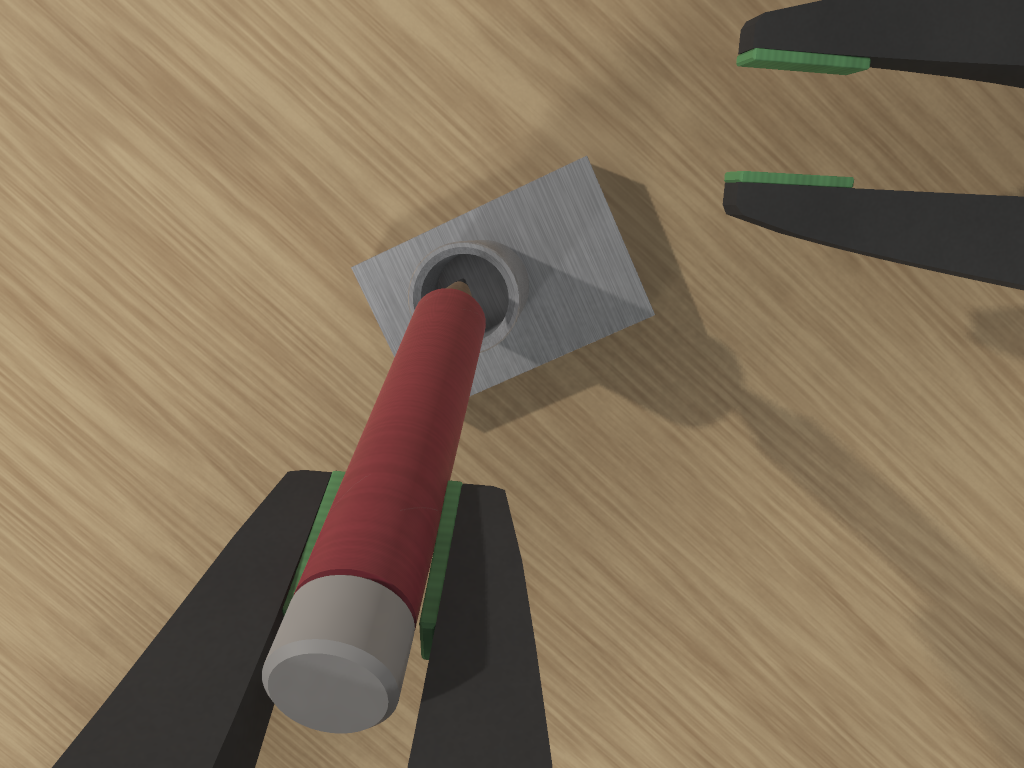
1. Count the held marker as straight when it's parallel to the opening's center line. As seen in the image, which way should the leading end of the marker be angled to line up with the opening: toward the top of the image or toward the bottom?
bottom
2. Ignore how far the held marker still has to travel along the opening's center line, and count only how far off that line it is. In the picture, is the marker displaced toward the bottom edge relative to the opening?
No
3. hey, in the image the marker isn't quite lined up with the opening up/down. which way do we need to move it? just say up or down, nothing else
down
